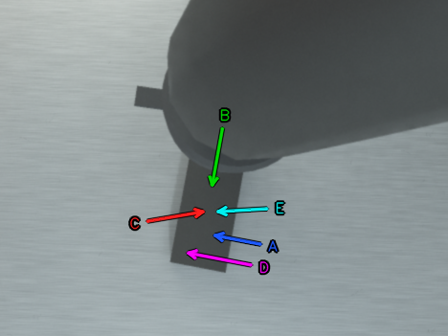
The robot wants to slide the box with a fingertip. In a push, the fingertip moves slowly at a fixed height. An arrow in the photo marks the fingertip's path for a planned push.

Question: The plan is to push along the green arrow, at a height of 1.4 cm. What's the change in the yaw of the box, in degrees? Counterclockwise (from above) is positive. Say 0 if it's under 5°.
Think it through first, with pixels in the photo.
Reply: The push goes from [222, 128] to [212, 184].
In the photo, it goes mostly down.
The center of mass is at [206, 212].
The push's line passes through the center of mass.
Pushing down, through the center of mass, slides it with almost no turn.
Answer: 0
